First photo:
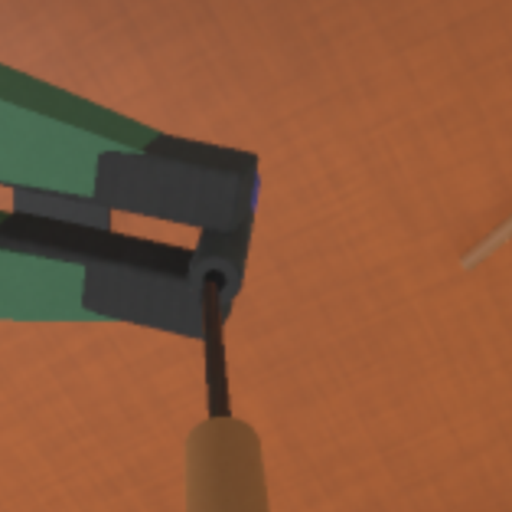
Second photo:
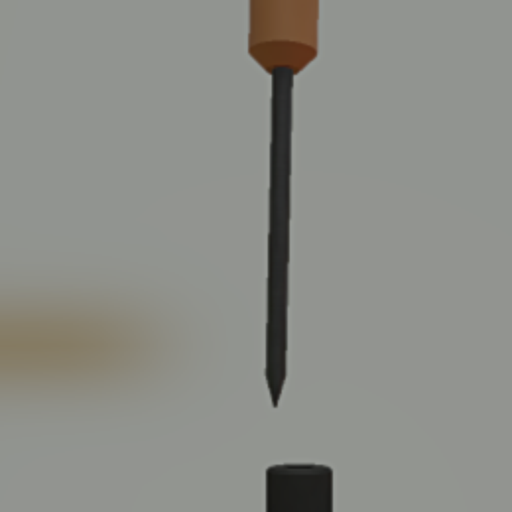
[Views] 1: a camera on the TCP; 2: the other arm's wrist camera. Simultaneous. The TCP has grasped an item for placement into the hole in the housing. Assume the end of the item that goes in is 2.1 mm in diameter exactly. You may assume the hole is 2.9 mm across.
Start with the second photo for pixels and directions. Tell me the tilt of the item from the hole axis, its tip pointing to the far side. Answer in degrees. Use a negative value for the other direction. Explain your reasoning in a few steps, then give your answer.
If it were straight, the item would be seen about 86° from end-on
It's seen about 94° from end-on
Its tail end leans 94 - 86 = 8° to the far side, so its tip points to the near side
Final answer: -8
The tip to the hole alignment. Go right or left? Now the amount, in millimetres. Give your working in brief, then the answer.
Tip at (275, 407), hole at (299, 466)
Gap along the axis ≈ 6.0 mm
Pushed straight in, it lands at (275, 467)
Its miss has a component of 24.0 px left
Scale that way ≈ 9.87 px/mm
Offset = 24.0 / 9.87 = 2.4 mm
Final answer: right, 2.4 mm
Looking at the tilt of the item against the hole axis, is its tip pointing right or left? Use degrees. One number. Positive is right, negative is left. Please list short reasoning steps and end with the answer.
Tip at (275, 407)
30 mm back along its center line: (281, 104)
If it were straight, that would be at (274, 94)
The difference has a component of 7.5 px right
At about 10.24 px/mm, that's 7.5 / 10.24 = 0.7 mm
Its tail end leans asin(0.7 / 30) = 1° that way, so its tip points left
Final answer: -1
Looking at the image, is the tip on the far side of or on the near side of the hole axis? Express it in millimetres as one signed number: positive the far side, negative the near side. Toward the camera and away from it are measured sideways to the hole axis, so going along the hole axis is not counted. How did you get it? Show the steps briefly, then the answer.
The second photo: tip at (275, 407), hole at (299, 466)
The first photo: tip at (208, 280), hole at (214, 280)
Let g be the gap along the axis, d the offset away from the second photo's camera, and s the offset to the right in the second photo
s ≈ -2.4 mm
In the second photo it looks 5.9 mm out along the axis: 0.99 g + 0.11 d = 5.9
In the first photo it looks -0.7 mm across the axis (right is positive): 1.0 d + 0.07 s = -0.7
Solving: g = 6.0 mm, d = -0.5 mm
Final answer: -0.5
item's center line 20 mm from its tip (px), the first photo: (215, 365)
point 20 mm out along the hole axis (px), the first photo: (197, 353)
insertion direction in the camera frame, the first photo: [0.06, -0.54, 0.84]
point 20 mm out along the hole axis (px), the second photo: (299, 265)
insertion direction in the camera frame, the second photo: [0.00, 0.98, 0.18]
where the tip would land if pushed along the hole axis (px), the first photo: (213, 262)
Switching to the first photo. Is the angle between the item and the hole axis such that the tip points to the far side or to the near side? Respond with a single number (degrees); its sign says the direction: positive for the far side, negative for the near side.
-1
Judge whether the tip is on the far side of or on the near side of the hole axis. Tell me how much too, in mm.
near side, 2.4 mm
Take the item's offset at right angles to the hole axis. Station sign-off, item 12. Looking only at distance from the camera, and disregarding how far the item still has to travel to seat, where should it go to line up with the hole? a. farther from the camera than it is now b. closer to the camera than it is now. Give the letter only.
a
